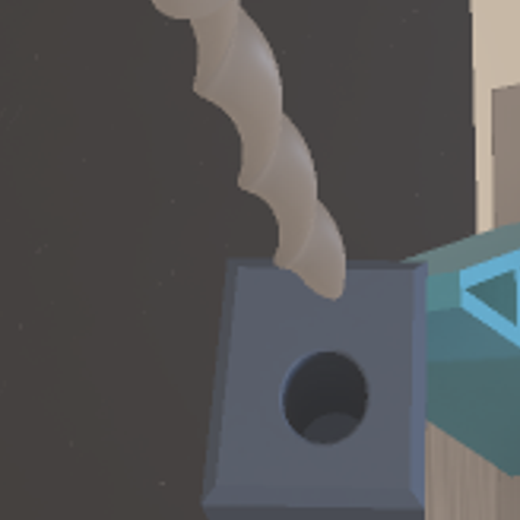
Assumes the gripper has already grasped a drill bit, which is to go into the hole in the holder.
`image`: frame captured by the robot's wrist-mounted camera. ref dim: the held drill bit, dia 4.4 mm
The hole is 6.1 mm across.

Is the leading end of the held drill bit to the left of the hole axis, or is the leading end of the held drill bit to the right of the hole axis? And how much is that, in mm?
0.9 mm right

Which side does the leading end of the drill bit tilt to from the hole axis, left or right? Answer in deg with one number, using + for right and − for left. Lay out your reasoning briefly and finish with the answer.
Leading end at (317, 273)
30 mm back along its center line: (219, 37)
If it were straight, that would be at (284, 54)
The difference has a component of 62.2 px left
At about 20.3 px/mm, that's 62.2 / 20.3 = 3.1 mm
Its back end leans asin(3.1 / 30) = 6° that way, so its leading end points right
=> +6

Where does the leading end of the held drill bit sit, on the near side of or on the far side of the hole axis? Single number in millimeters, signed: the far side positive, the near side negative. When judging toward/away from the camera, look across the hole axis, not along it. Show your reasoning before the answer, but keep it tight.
Leading end at (317, 273), hole at (324, 395)
Gap along the axis ≈ 15.4 mm
Pushed straight in, it lands at (329, 348)
Its miss has a component of 44.5 px to the far side
Scale that way ≈ 14.58 px/mm
Offset = 44.5 / 14.58 = 3.1 mm
=> +3.1

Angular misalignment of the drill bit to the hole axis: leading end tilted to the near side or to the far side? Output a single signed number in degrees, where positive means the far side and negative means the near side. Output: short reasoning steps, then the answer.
If it were straight, the drill bit would be seen about 20° from end-on
It's seen about 24° from end-on
Its back end leans 24 - 20 = 4° to the far side, so its leading end points to the near side
=> -4
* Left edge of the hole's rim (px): (282, 405)
